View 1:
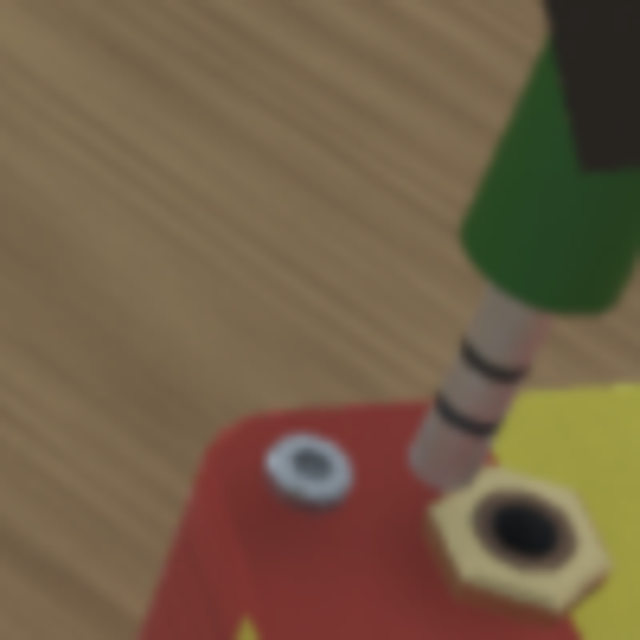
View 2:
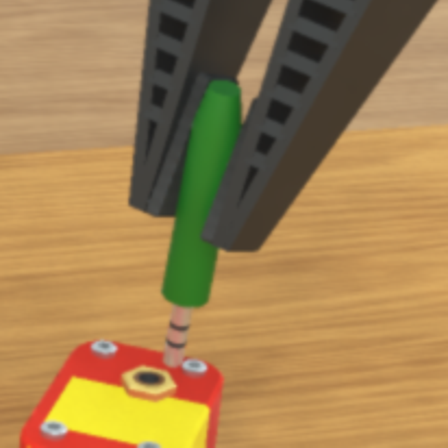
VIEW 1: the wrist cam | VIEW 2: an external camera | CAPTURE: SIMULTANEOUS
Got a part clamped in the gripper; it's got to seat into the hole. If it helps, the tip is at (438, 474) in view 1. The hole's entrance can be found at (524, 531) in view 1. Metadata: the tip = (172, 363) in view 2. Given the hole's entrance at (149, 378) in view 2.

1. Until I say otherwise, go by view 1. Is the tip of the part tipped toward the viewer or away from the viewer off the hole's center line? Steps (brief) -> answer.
Tip at (438, 474)
10 mm back along its center line: (511, 323)
If it were straight, that would be at (500, 336)
The difference has a component of 17.3 px away from the viewer
At about 13.84 px/mm, that's 17.3 / 13.84 = 1.2 mm
Its top leans asin(1.2 / 10) = 7° that way, so its tip points toward the viewer
=> Toward

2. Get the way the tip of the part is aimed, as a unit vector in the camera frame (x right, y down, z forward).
[-0.38, 0.81, 0.44]

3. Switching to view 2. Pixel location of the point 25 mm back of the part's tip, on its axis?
(196, 239)

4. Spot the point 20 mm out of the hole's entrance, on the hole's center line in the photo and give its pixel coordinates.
(161, 272)

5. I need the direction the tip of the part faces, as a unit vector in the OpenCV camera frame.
[-0.16, 0.91, 0.39]

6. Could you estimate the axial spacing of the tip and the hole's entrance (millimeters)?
1.6

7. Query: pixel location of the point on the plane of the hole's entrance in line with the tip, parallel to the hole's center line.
(171, 371)

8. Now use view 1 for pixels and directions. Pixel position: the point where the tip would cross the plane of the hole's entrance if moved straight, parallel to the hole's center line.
(429, 495)

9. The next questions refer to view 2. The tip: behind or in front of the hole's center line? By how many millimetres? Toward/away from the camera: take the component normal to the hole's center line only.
3.6 mm behind

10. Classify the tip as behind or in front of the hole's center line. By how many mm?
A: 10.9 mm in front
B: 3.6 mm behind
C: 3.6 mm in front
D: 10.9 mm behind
B

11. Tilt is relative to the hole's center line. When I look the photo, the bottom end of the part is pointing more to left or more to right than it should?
left

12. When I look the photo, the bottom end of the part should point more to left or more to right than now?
right
